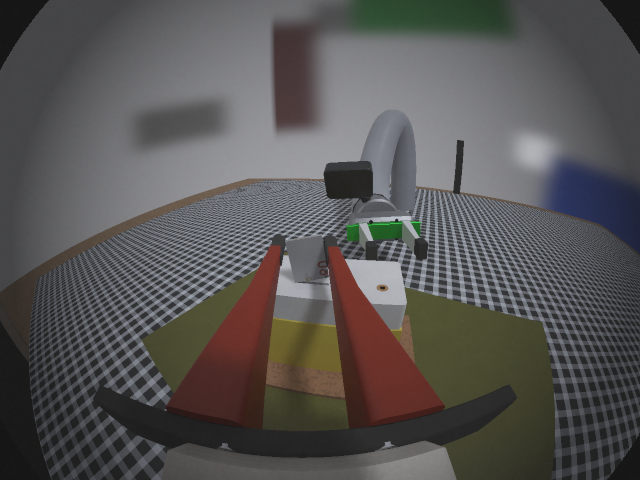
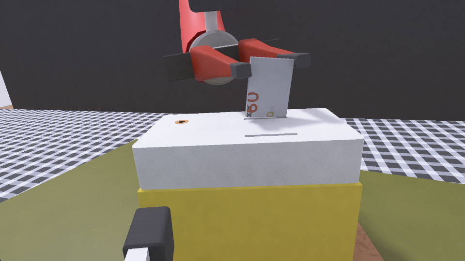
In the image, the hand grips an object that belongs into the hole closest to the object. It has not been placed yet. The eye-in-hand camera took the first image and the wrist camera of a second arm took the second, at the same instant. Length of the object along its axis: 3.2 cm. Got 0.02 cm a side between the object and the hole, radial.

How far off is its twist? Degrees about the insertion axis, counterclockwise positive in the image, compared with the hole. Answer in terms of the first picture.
+15
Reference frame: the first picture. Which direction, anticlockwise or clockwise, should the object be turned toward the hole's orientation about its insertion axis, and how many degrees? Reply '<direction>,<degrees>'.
clockwise,15
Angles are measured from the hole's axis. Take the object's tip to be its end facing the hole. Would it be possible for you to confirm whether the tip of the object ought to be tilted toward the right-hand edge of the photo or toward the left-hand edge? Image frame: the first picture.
It ought to be tilted toward the left-hand edge.
